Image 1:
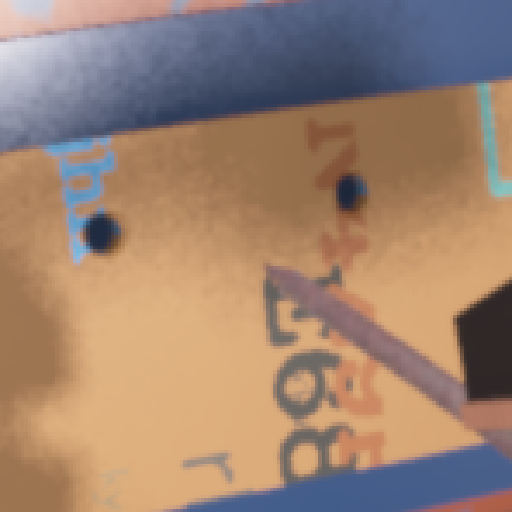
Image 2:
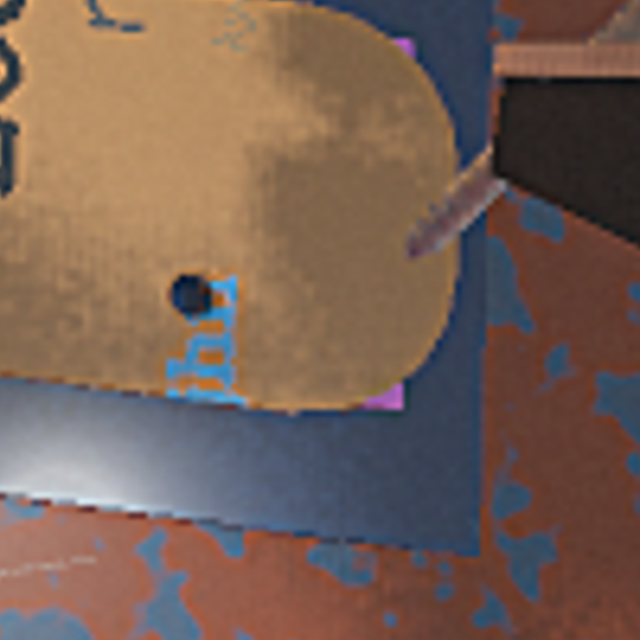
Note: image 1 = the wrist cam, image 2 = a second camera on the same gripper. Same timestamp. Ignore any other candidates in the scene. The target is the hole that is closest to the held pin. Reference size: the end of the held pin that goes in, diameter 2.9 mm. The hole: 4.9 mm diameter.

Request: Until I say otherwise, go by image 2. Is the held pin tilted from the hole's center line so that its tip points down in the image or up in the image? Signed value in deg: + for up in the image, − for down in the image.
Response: -20
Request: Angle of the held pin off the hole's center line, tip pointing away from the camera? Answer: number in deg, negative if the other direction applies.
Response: 3
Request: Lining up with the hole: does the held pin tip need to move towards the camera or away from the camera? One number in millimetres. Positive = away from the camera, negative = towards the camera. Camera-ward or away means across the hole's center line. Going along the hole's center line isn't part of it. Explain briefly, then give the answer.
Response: Image 2: tip at (405, 258), hole at (194, 295)
Image 1: tip at (264, 266), hole at (104, 234)
Let g be the gap along the axis, d the offset away from image 2's camera, and s the offset downward in image 2
s ≈ -0.2 mm
In image 2 it looks 16.9 mm out along the axis: 0.42 g + 0.91 d = 16.9
In image 1 it looks 16.2 mm out along the axis: 0.38 g - 0.75 d - 0.54 s = 16.2
Solving: g = 41.3 mm, d = -0.5 mm
Answer: 0.5
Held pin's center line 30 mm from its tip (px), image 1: (461, 401)
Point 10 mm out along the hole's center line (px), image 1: (136, 241)
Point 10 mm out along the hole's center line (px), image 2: (238, 288)
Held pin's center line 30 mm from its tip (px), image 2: (574, 87)
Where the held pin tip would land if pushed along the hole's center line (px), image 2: (188, 294)
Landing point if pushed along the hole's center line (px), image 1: (110, 233)
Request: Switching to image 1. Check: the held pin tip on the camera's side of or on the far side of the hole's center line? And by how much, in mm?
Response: Far side, 0.7 mm
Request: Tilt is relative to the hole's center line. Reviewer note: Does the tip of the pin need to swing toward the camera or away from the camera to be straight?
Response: The tip needs to swing 14° away from the camera.
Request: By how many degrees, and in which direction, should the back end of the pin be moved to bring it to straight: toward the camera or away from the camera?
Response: 14°, toward the camera
